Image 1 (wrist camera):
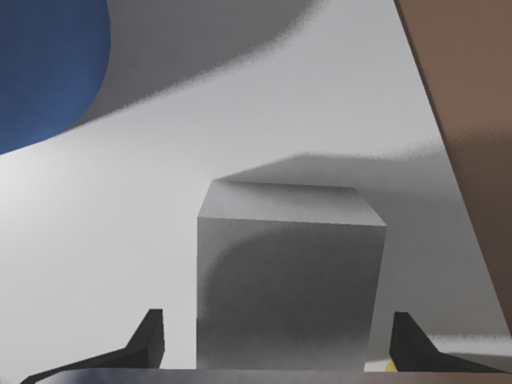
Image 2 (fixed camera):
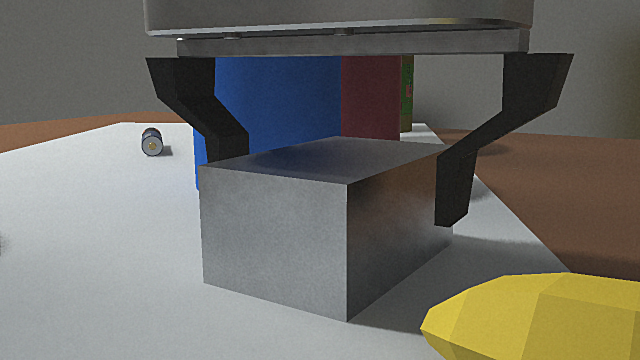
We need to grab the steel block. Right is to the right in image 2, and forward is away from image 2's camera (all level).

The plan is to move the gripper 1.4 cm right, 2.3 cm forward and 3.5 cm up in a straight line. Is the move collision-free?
Yes
